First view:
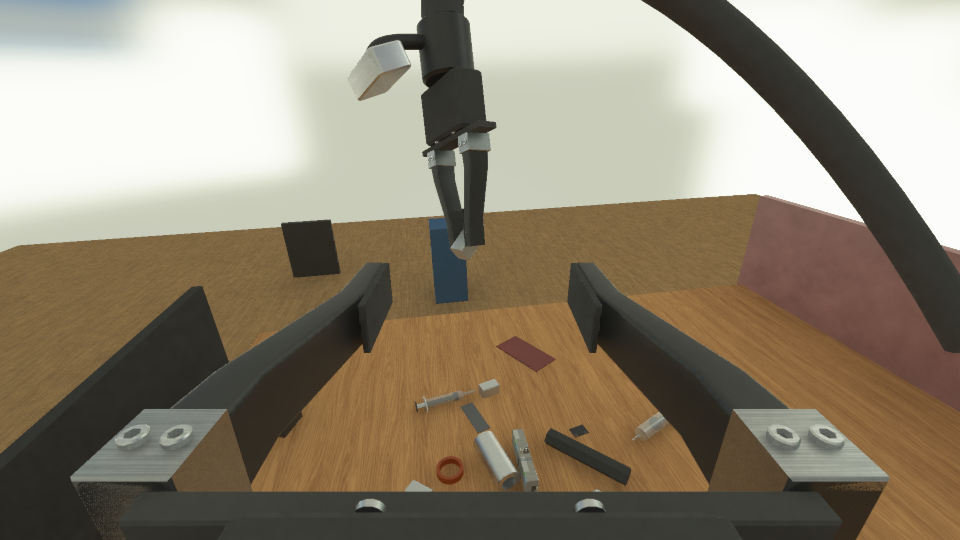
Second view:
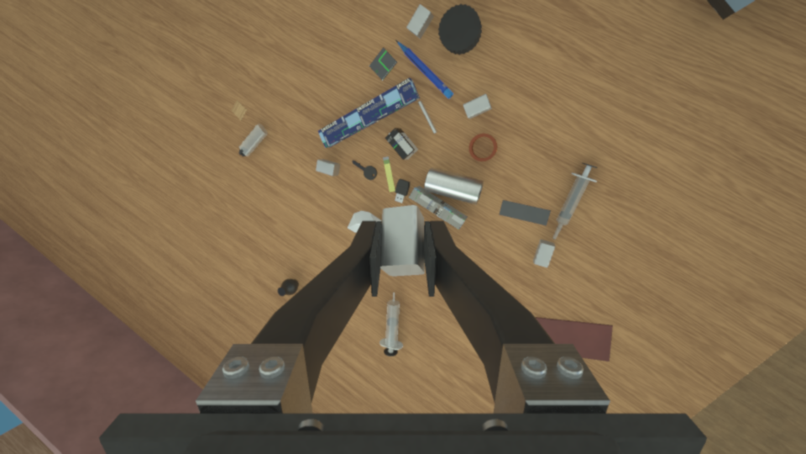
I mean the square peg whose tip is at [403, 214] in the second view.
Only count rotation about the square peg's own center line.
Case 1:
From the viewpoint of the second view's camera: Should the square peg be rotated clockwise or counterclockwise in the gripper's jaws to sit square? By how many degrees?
Clockwise, 15.9°
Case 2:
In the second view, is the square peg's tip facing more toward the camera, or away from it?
Away
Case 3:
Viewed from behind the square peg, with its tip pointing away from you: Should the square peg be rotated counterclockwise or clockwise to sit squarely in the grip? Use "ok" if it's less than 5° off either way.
Clockwise
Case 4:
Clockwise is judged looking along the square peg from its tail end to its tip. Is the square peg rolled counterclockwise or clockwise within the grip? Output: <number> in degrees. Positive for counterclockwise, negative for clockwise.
15.9
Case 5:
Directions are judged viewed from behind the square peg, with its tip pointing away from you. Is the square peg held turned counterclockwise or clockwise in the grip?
Counterclockwise
